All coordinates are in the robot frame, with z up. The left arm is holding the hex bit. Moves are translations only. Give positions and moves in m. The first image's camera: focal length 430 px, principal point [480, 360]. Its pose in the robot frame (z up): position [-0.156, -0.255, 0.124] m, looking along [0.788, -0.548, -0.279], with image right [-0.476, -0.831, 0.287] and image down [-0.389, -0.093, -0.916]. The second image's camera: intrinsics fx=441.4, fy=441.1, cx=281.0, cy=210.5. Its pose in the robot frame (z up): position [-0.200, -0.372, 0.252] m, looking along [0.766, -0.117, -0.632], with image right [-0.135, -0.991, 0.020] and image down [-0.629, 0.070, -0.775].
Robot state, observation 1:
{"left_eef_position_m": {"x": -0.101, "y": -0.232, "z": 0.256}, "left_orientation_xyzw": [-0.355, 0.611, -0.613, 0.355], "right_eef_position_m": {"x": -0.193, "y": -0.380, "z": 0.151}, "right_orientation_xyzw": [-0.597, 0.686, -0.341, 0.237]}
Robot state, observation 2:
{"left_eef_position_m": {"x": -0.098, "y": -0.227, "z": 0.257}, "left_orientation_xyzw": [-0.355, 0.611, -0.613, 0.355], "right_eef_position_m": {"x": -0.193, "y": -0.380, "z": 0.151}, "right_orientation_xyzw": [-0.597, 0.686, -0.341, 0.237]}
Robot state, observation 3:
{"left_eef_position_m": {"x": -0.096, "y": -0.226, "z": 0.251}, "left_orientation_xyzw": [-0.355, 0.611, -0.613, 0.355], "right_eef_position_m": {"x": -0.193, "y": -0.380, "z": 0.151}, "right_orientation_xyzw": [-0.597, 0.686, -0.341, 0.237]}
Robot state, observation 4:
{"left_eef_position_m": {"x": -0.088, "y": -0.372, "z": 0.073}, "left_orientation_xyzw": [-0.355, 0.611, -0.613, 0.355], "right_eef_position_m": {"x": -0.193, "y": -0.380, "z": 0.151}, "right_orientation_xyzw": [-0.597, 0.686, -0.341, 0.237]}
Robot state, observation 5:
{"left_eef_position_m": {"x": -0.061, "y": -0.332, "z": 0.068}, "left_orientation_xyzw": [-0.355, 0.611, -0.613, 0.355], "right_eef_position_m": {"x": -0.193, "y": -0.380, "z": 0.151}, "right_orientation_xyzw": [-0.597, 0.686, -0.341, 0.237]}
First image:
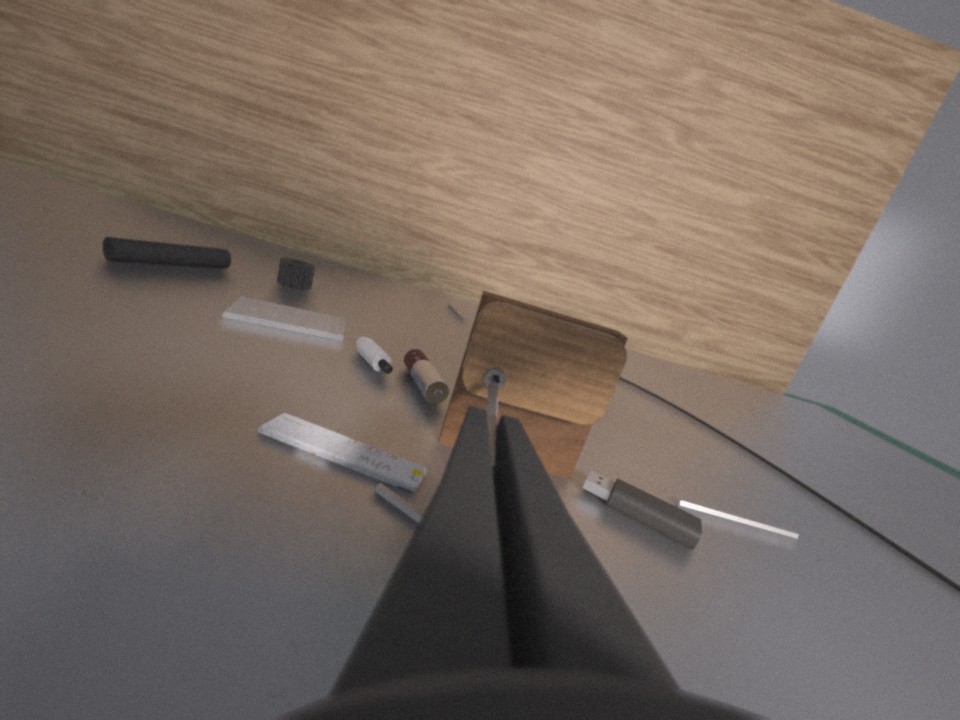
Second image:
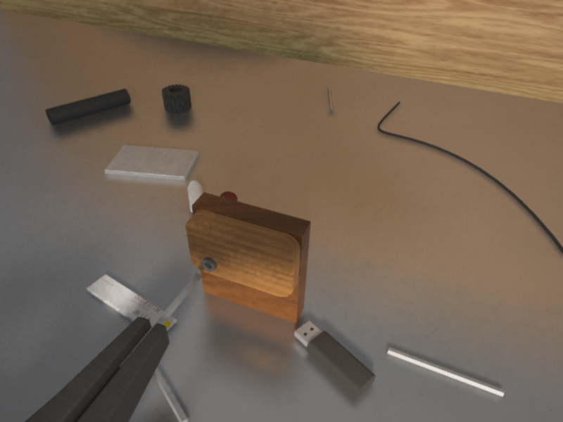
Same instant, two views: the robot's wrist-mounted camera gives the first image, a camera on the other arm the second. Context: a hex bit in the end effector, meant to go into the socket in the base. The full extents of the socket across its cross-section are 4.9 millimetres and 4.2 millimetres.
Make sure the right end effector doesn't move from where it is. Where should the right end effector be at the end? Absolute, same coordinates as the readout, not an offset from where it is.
{"x": -0.193, "y": -0.380, "z": 0.151}
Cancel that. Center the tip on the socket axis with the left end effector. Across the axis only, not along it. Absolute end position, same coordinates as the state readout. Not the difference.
{"x": -0.061, "y": -0.333, "z": 0.068}
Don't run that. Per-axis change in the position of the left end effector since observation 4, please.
{"x": 0.027, "y": 0.040, "z": -0.005}
